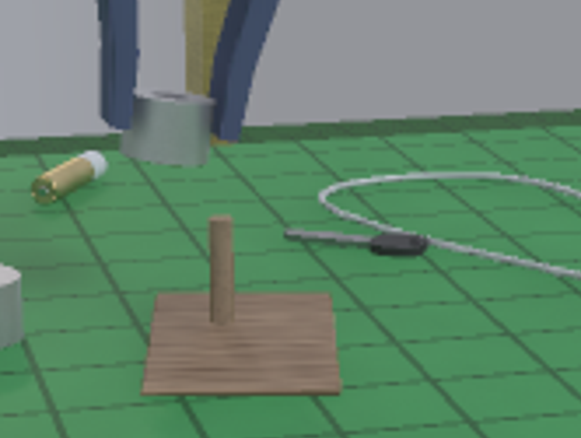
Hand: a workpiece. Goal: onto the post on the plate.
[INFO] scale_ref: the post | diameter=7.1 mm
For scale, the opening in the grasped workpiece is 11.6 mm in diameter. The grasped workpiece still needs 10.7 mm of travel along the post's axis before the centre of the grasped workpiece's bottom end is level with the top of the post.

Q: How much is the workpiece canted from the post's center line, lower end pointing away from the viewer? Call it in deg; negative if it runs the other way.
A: -4
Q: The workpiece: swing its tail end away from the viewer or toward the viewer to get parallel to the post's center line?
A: Toward
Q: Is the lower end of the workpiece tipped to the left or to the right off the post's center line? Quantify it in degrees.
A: Left, 8 degrees
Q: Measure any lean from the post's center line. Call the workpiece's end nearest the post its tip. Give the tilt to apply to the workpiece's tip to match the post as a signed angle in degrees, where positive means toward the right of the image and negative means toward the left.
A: +8°
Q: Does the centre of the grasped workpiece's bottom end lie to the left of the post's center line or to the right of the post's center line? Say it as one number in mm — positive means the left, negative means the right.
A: 16.4
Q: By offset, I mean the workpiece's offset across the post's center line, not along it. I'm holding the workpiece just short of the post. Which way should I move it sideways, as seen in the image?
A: Right.
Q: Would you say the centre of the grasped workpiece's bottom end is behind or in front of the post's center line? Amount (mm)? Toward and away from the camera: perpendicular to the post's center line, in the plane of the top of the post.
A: Can't tell exactly from this view: probably between 22.0 mm behind and 39.0 mm behind. A closer look or another angle would help.
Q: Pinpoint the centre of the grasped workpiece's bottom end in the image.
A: (163, 157)
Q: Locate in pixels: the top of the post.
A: (220, 218)
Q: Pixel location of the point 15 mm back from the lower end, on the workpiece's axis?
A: (169, 108)
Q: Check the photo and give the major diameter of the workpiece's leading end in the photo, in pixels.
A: 88 px
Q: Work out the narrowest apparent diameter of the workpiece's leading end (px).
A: 14 px
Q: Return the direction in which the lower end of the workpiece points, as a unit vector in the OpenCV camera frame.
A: [-0.13, 0.95, 0.30]
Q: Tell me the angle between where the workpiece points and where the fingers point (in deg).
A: 1 degree
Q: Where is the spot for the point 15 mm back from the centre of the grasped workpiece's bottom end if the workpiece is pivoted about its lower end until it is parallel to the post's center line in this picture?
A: (162, 108)
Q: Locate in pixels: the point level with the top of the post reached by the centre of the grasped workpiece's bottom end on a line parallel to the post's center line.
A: (164, 192)
